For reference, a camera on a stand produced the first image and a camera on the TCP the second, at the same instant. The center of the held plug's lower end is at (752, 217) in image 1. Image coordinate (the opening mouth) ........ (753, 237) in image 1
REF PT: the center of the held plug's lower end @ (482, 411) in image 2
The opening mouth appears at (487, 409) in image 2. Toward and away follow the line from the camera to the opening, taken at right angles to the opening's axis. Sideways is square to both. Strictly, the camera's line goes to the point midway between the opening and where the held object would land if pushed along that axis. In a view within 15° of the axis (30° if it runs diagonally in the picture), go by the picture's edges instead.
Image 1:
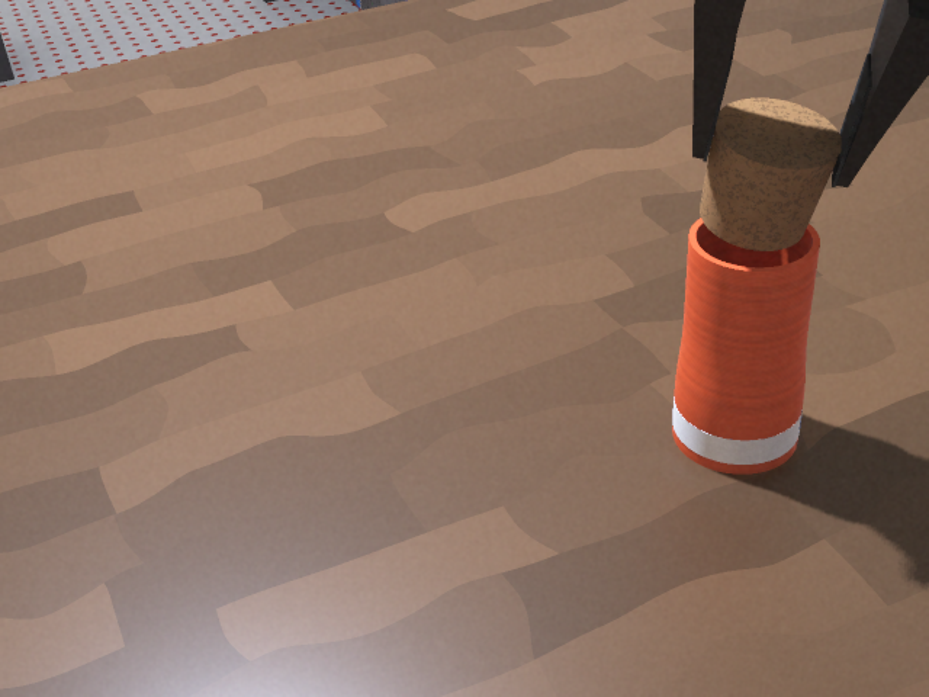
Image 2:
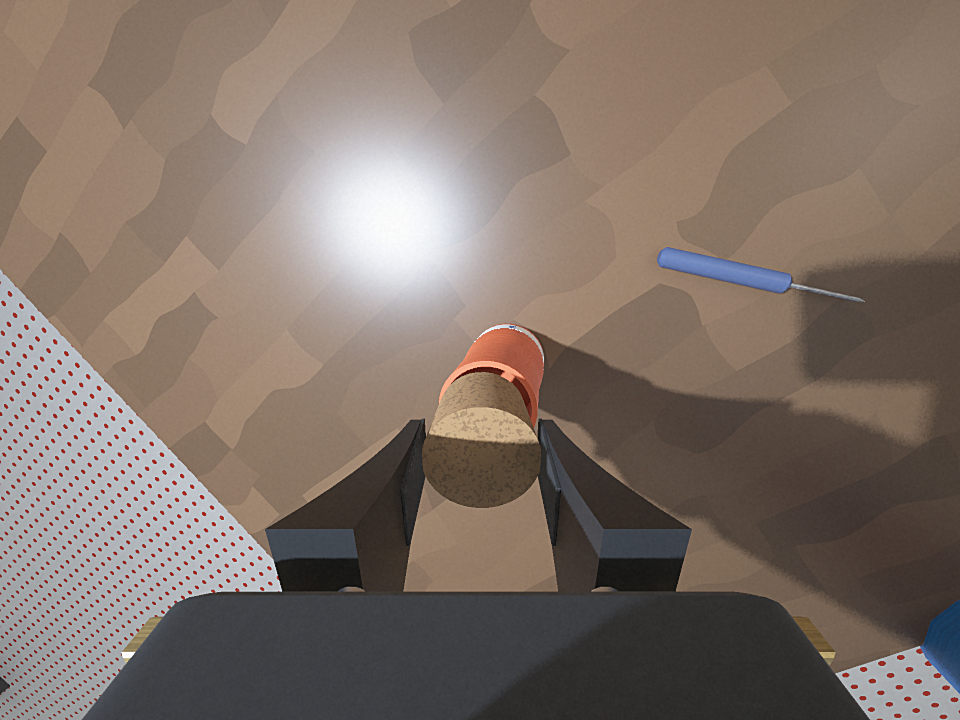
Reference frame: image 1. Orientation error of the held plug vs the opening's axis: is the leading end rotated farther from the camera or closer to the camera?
farther
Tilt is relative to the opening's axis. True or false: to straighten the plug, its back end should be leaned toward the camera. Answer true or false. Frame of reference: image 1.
false
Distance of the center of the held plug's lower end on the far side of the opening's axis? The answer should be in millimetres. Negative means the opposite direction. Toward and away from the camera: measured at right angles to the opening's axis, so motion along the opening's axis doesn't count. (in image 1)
1
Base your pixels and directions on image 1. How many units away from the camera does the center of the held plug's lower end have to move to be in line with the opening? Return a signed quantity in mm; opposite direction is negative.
-1
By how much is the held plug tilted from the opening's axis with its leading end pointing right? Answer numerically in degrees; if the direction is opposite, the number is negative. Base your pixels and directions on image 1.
-9
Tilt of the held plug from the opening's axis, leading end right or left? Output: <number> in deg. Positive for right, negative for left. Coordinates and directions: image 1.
-9
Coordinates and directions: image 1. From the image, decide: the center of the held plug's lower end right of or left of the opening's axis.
left
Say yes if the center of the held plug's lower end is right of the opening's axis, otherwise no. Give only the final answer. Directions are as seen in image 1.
no
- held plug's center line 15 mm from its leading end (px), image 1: (765, 173)
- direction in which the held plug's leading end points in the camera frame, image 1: [-0.07, 0.72, 0.69]
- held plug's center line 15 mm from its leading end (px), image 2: (481, 434)
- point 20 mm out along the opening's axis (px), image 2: (477, 433)
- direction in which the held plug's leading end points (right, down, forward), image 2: [0.00, -0.37, 0.93]
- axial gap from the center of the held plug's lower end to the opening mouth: 6 mm
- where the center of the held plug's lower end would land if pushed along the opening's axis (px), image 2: (484, 405)
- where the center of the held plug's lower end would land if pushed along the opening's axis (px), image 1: (750, 234)
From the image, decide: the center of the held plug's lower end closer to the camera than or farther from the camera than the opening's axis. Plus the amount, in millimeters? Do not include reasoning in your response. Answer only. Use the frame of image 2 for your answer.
1 mm closer
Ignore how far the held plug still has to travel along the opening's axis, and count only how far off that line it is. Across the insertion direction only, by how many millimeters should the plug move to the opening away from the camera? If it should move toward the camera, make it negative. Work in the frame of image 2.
+1 mm
